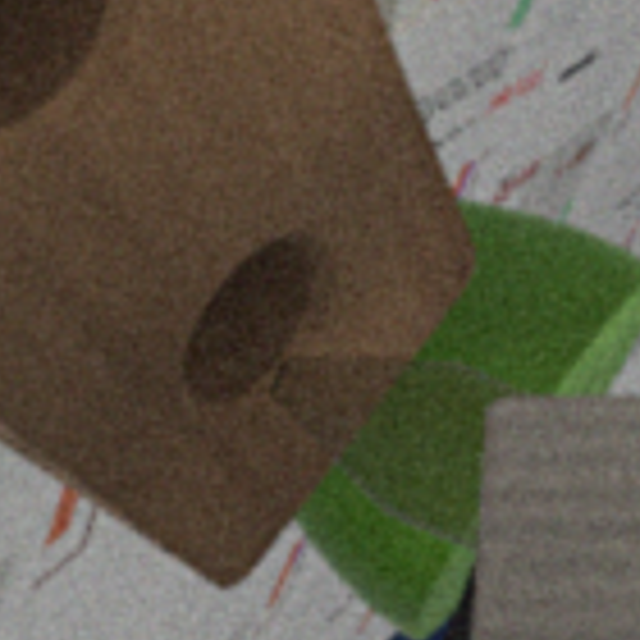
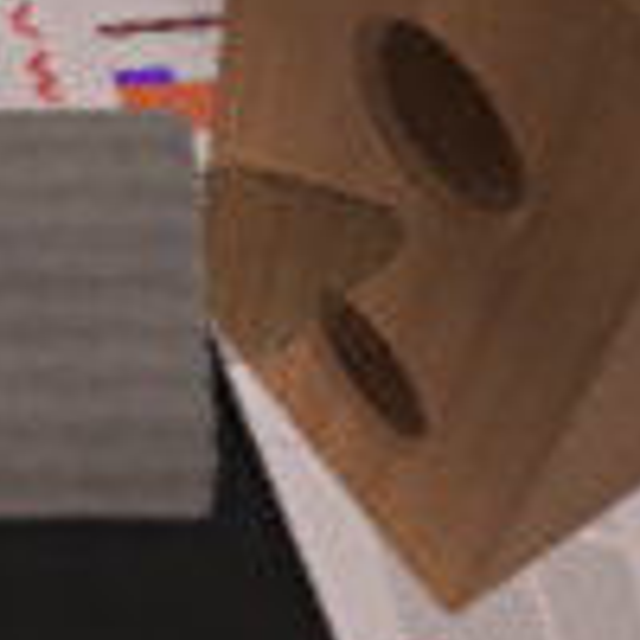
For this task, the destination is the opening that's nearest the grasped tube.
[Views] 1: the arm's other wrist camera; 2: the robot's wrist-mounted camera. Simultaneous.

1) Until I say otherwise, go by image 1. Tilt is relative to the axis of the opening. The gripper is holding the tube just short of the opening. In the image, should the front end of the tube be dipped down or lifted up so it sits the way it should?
up
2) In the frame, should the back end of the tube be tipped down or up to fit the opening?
down
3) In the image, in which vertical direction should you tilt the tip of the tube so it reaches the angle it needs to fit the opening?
Up
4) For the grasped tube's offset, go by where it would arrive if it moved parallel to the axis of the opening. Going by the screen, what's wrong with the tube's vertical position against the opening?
It's low
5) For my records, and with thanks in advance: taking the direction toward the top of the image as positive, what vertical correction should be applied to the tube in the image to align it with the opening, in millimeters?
+1.7 mm
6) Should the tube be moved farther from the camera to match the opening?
Yes
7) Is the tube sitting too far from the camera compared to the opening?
No
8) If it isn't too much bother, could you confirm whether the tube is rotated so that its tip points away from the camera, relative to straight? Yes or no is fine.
No
